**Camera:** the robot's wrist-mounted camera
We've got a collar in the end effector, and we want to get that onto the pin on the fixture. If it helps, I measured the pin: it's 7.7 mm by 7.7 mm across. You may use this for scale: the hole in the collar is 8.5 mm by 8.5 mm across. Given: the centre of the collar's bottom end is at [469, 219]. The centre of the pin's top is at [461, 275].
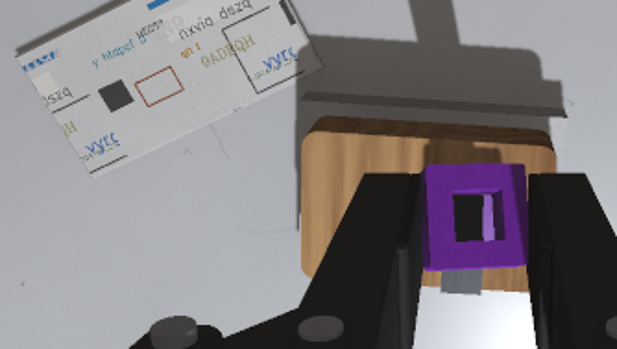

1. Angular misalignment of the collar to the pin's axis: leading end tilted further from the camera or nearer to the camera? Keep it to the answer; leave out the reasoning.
further
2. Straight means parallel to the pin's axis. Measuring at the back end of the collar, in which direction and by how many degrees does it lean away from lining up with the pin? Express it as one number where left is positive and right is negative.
-14°
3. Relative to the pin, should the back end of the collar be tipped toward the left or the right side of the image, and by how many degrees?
Toward the left side, 14 degrees
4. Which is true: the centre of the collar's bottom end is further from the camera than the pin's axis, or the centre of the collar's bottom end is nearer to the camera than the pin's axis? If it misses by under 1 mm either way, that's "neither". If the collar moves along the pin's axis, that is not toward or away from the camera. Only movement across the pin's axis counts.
nearer
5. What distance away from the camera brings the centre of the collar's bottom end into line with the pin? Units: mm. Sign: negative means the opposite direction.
14.0
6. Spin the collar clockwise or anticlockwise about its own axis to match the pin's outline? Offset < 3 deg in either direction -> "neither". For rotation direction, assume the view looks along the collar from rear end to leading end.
clockwise
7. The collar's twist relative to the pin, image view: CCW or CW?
CCW
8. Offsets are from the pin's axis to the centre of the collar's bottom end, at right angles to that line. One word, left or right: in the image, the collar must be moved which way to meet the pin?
left
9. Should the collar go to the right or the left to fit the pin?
It should go to the left.
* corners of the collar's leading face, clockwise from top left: [417, 171], [513, 169], [520, 267], [422, 271]
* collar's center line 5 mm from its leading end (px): [476, 216]
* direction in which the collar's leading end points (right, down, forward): [-0.25, 0.16, 0.96]
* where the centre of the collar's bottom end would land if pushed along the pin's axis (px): [469, 204]
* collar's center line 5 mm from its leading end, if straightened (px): [469, 230]
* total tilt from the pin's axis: 31 deg
